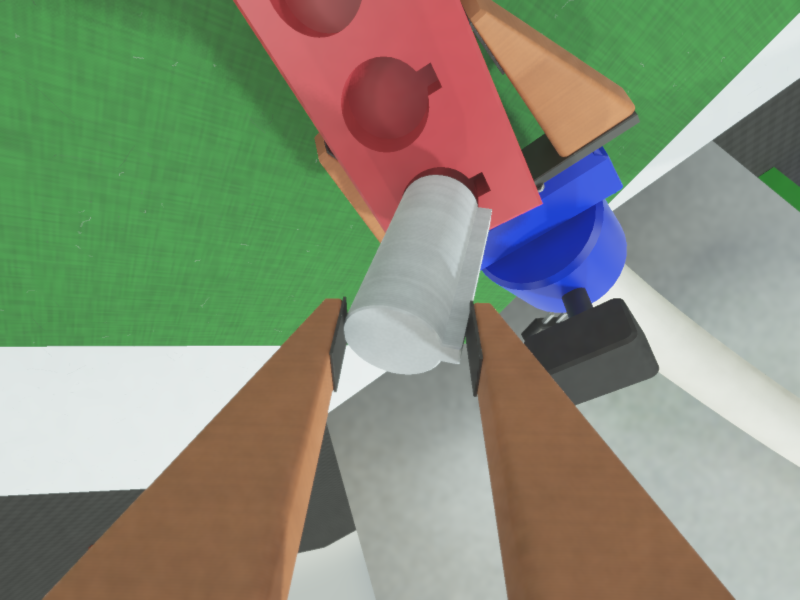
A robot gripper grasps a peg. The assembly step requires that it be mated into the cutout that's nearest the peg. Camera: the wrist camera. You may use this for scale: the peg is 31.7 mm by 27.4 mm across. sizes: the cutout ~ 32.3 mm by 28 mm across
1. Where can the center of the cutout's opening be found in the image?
[439, 205]
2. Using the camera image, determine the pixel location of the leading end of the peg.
[439, 209]
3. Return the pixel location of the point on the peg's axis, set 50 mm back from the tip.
[403, 310]
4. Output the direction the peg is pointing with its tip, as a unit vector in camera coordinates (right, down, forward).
[0.25, -0.72, 0.65]
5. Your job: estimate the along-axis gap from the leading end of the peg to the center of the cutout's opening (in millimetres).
4.1 mm
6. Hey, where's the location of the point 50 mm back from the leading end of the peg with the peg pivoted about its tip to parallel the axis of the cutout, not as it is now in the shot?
[447, 286]
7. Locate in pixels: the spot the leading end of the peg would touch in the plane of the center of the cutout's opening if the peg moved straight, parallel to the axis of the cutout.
[439, 205]
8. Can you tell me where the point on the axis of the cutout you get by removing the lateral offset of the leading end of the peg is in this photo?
[440, 210]
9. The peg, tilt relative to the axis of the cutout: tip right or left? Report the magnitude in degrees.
right, 15°
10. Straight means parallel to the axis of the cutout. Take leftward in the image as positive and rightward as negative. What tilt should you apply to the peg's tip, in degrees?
15°
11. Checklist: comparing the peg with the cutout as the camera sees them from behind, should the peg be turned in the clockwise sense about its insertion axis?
No
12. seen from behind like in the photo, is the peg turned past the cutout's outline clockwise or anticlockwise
clockwise
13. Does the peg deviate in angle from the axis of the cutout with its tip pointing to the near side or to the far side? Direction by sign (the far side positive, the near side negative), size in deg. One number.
-10
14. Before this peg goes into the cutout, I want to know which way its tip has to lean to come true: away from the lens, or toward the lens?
Away from the lens
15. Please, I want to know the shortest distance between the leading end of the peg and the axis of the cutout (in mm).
0.3 mm
